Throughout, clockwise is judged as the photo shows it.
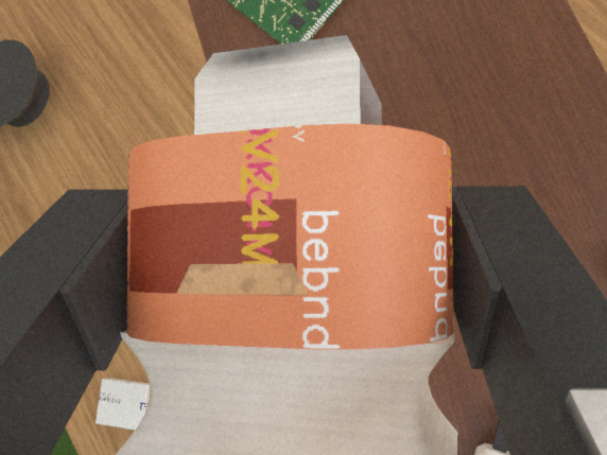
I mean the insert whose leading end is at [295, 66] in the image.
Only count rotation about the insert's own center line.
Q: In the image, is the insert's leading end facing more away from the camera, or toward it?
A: Away
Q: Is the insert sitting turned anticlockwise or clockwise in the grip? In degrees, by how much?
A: Anticlockwise, 14°
